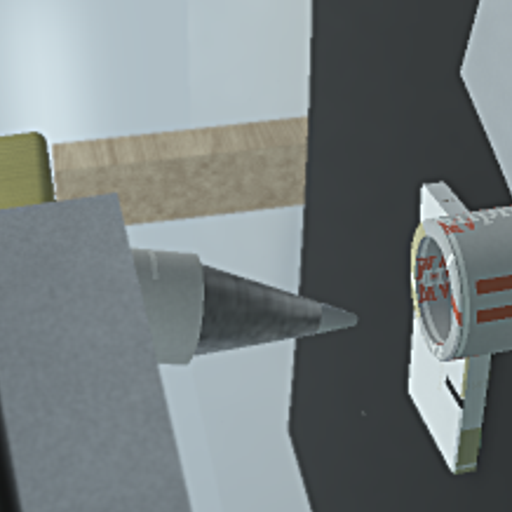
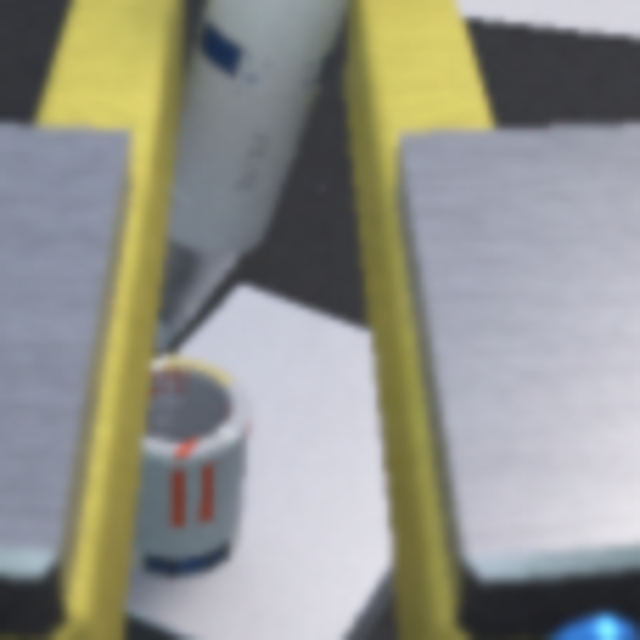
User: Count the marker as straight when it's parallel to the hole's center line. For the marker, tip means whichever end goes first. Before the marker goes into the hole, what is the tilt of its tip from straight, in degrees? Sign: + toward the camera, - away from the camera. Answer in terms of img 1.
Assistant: -7°
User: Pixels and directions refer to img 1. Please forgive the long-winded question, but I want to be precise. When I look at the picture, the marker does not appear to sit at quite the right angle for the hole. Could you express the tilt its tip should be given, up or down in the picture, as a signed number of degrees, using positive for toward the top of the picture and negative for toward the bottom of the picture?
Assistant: +11°
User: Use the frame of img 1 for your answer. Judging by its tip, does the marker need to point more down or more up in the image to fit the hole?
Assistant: up
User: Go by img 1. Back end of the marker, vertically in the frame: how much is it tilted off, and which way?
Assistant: 11°, up
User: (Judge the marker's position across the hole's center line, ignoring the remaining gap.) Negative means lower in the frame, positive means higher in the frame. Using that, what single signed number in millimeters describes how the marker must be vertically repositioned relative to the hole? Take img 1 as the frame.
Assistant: +2.5 mm
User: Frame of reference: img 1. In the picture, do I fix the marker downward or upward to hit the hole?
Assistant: Fix it upward in the picture.
